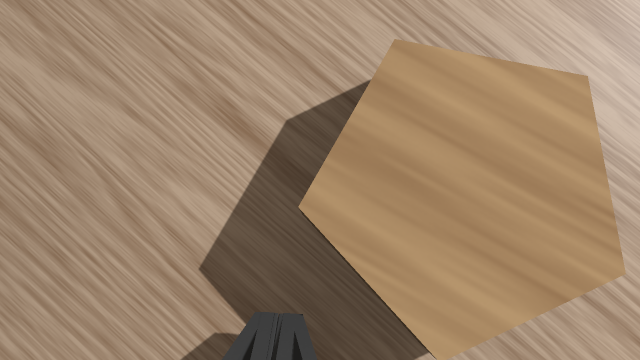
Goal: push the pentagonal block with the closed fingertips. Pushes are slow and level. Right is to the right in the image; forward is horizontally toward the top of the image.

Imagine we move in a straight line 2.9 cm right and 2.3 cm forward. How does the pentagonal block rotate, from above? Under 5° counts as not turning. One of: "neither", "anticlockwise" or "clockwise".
neither

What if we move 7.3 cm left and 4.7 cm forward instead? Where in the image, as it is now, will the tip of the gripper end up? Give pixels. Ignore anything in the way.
(8, 157)
